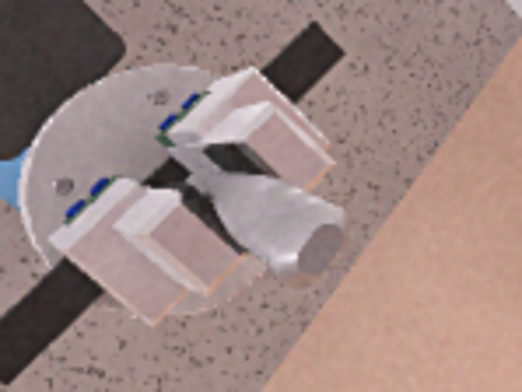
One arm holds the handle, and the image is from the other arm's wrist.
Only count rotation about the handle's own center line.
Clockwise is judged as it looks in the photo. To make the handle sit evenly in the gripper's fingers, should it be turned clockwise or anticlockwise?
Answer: clockwise

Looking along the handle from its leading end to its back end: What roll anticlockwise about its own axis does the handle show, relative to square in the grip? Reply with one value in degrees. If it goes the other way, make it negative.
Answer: 8.7

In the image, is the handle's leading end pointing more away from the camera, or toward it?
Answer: toward

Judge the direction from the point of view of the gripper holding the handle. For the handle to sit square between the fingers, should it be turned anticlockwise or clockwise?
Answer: anticlockwise

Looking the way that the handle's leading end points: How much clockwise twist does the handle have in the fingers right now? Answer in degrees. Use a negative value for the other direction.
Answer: 8.7
